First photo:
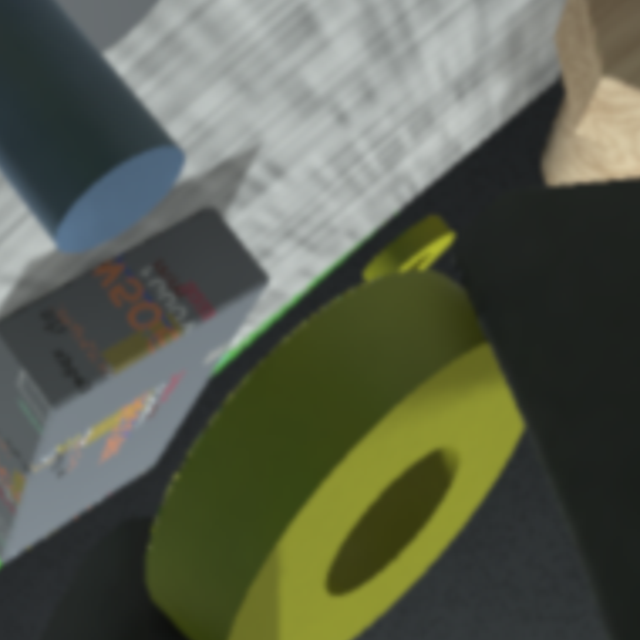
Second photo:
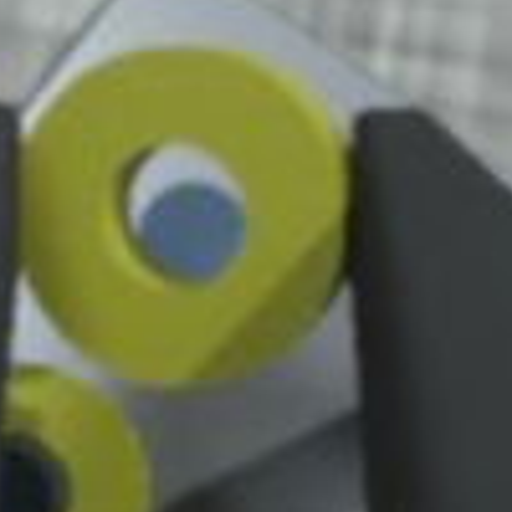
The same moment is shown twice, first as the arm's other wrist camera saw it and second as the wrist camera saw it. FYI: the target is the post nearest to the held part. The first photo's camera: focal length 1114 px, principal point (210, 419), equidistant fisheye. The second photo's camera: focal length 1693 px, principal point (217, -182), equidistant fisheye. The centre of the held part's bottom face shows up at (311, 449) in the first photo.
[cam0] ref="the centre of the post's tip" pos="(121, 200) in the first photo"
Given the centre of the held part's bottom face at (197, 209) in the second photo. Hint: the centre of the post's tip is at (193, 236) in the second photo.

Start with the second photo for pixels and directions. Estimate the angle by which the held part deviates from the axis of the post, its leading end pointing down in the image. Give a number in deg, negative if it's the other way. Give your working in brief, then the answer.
Leading end at (197, 209)
10 mm back along its center line: (157, 223)
If it were straight, that would be at (198, 190)
The difference has a component of 32.2 px down in the image
At about 14.46 px/mm, that's 32.2 / 14.46 = 2.2 mm
Its rear end leans asin(2.2 / 10) = 13° that way, so its leading end points up in the image
=> -13

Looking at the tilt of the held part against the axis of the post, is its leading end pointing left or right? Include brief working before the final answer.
Leading end at (197, 209)
10 mm back along its center line: (157, 223)
If it were straight, that would be at (198, 190)
The difference has a component of 40.9 px left
At about 14.7 px/mm, that's 40.9 / 14.7 = 2.8 mm
Its rear end leans asin(2.8 / 10) = 16° that way, so its leading end points right
=> right

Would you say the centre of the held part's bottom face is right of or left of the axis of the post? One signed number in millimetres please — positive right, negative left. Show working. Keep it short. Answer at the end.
Leading end at (197, 209), post at (193, 236)
Gap along the axis ≈ 18.6 mm
Pushed straight on, it lands at (195, 236)
Its miss has a component of 2.2 px right
Scale that way ≈ 11.85 px/mm
Offset = 2.2 / 11.85 = 0.2 mm
=> 0.2
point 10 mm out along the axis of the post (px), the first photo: (222, 329)
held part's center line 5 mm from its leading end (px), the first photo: (375, 505)
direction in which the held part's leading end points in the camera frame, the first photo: [-0.66, -0.60, 0.46]
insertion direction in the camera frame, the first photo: [-0.60, -0.79, 0.16]
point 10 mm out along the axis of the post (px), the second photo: (194, 222)
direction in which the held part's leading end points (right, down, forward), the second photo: [0.26, 0.12, 0.96]
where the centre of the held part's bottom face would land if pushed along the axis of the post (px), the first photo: (119, 203)
